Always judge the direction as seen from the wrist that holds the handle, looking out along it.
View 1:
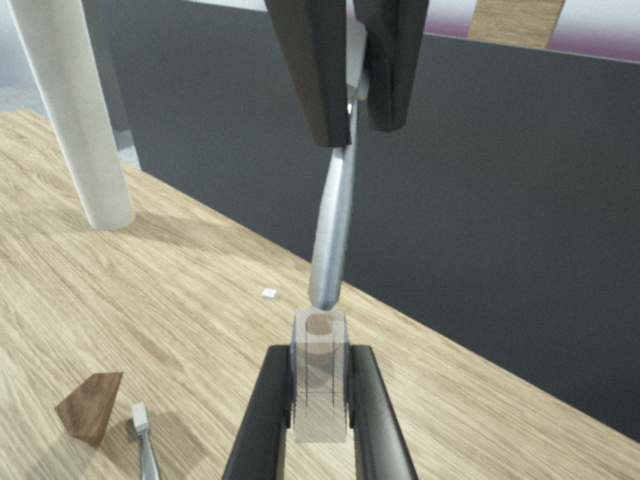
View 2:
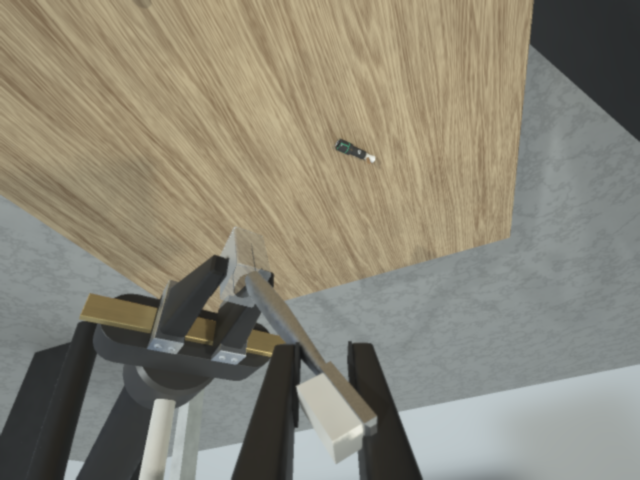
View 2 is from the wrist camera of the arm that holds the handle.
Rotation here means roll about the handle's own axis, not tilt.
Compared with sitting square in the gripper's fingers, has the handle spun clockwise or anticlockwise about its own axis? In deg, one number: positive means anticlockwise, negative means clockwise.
6
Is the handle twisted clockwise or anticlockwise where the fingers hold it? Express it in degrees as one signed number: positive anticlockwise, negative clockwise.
6
